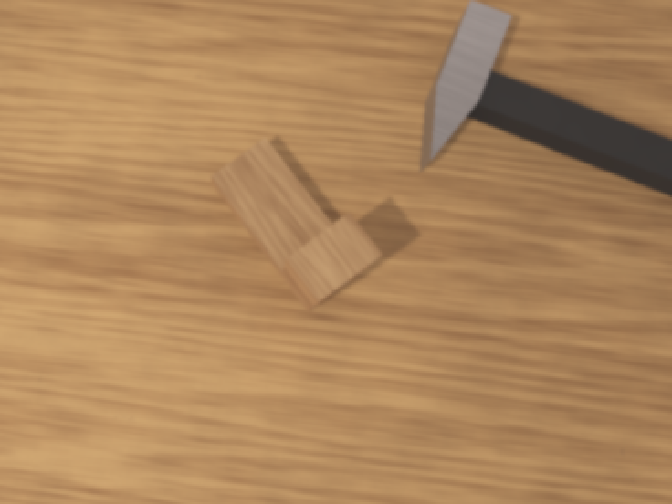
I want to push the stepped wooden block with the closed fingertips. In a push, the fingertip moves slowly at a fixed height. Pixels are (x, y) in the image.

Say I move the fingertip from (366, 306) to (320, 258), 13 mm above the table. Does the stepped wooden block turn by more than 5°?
No.
